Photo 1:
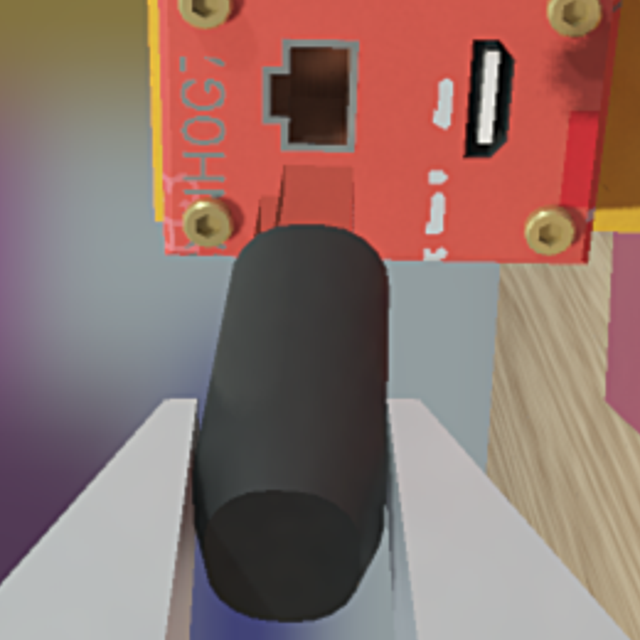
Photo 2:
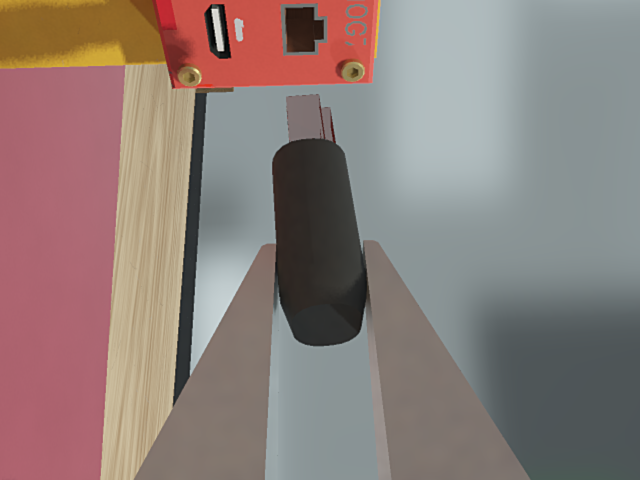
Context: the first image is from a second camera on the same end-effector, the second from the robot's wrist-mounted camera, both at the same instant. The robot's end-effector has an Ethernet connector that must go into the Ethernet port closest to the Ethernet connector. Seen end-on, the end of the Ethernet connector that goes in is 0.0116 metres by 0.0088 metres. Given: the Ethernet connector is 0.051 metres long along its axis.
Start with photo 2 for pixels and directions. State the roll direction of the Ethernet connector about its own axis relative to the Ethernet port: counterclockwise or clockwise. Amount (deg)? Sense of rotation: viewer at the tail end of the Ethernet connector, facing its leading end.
1.0° counterclockwise
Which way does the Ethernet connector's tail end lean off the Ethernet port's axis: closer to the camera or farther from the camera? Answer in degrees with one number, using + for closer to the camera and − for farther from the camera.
1.5
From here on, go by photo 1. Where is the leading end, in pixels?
(318, 219)
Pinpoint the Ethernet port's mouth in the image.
(319, 96)
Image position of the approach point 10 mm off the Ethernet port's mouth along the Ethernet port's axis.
(318, 130)
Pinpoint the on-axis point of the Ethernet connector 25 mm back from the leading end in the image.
(303, 357)
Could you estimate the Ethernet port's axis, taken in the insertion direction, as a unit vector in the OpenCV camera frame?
[0.02, -0.49, 0.87]
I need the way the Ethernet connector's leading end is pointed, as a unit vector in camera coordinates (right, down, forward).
[0.06, -0.51, 0.86]
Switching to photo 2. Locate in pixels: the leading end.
(303, 117)
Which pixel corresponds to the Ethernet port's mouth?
(300, 30)
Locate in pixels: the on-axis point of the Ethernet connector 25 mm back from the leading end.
(313, 205)
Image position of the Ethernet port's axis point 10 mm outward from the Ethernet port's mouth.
(301, 54)
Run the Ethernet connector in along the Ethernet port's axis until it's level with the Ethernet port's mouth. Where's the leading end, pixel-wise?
(300, 30)
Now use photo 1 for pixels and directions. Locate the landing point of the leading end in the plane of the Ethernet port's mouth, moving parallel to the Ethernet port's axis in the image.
(319, 97)
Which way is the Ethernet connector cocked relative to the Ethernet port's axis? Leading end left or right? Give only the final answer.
Right
